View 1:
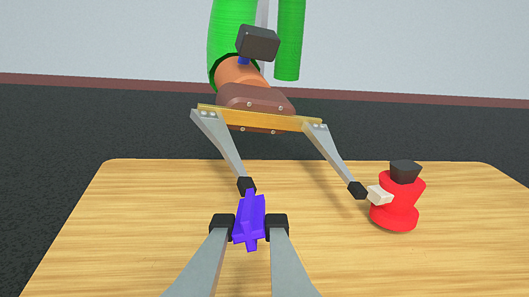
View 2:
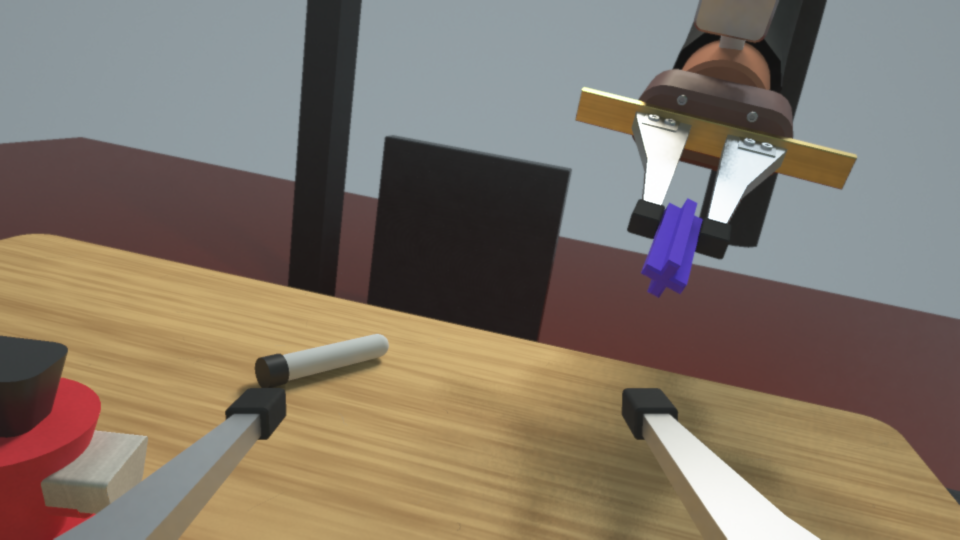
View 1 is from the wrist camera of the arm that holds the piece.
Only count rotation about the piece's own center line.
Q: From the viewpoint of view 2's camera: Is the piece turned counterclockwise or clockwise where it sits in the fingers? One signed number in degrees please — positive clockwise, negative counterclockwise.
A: 12

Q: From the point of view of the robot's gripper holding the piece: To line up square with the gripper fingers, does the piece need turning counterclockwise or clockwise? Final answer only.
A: Clockwise

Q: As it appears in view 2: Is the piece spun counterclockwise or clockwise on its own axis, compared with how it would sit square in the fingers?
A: Clockwise
